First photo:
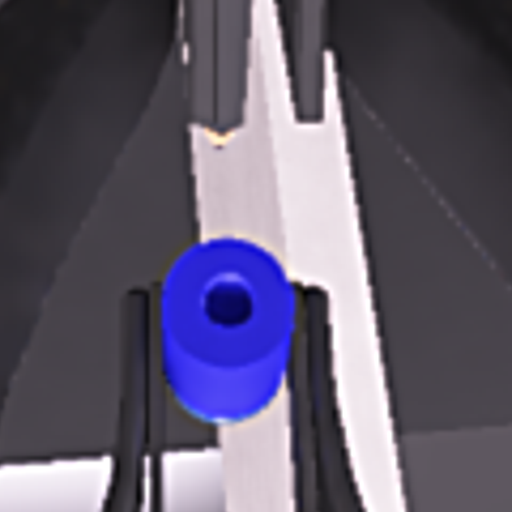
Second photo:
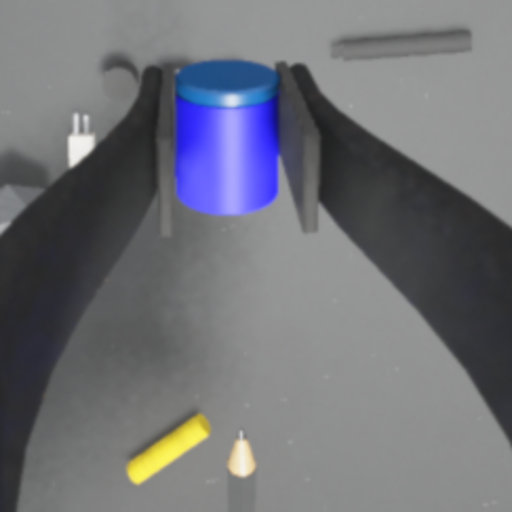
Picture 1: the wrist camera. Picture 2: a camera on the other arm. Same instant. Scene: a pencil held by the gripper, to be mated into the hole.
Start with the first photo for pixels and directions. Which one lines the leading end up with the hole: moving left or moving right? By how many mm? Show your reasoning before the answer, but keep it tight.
Leading end at (218, 147), hole at (228, 301)
Gap along the axis ≈ 57.7 mm
Pushed straight in, it lands at (210, 319)
Its miss has a component of 16.5 px left
Scale that way ≈ 6.23 px/mm
Offset = 16.5 / 6.23 = 2.6 mm
=> right, 2.6 mm
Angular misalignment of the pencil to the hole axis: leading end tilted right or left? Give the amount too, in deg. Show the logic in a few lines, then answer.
Leading end at (218, 147)
30 mm back along its center line: (224, 27)
If it were straight, that would be at (224, 27)
The difference has a component of 0.0 px right
At about 8.33 px/mm, that's 0.0 / 8.33 = 0.0 mm
Its tail end leans asin(0.0 / 30) = 0° that way
=> 0°
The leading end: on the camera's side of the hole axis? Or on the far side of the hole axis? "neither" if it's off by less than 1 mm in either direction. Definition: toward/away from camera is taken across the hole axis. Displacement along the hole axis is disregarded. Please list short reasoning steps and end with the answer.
The first photo: leading end at (218, 147), hole at (228, 301)
The second photo: leading end at (241, 429), hole at (227, 189)
Let g be the gap along the axis, d the offset away from the first photo's camera, and s the offset to the right in the first photo
s ≈ -2.6 mm
In the first photo it looks 18.9 mm out along the axis: 0.38 g + 0.93 d + 0.01 s = 18.9
In the second photo it looks 52.7 mm out along the axis: 0.89 g - 0.45 d + 0.06 s = 52.7
Solving: g = 57.7 mm, d = -3.2 mm
=> camera's side
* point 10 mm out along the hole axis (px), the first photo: (230, 275)
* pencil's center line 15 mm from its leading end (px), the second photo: (241, 484)
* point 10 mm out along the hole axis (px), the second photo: (227, 231)
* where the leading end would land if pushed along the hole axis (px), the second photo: (242, 195)
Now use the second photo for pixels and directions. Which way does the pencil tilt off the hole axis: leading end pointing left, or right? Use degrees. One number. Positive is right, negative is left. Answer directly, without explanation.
0
